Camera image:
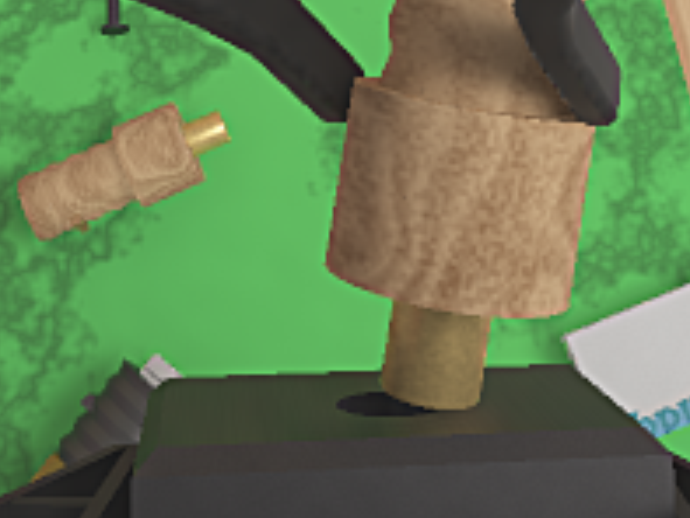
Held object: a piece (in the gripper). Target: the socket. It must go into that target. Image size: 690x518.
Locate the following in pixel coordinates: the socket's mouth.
(390, 403)
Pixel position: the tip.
(429, 392)
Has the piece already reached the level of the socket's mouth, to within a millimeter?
Yes
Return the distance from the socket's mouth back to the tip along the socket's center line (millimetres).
0.9
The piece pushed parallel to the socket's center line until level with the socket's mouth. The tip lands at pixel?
(429, 403)
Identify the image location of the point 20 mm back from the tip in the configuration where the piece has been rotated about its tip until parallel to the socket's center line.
(427, 174)
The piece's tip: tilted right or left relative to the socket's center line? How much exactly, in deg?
9° left
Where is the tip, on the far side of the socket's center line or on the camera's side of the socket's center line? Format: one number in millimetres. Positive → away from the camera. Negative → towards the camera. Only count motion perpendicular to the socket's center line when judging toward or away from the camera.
0.0
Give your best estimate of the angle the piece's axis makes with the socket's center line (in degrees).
10
